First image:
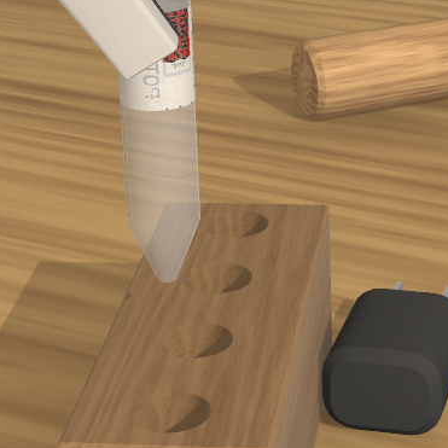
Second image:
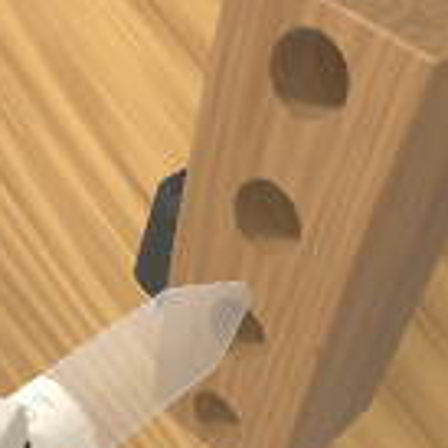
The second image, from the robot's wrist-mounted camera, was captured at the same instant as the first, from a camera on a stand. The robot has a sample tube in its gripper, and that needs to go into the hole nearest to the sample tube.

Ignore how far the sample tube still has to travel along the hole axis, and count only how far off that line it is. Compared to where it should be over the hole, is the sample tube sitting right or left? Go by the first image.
left
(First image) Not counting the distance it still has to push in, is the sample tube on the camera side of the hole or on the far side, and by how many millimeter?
On the far side, 7.0 mm.
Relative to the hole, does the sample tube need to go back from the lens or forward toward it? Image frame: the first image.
Forward toward the lens, 7.0 mm.
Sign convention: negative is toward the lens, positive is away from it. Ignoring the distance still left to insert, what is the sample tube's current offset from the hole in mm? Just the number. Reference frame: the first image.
7.0
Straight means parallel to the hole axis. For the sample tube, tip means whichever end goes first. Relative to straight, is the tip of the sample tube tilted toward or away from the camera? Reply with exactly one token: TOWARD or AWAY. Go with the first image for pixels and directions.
TOWARD
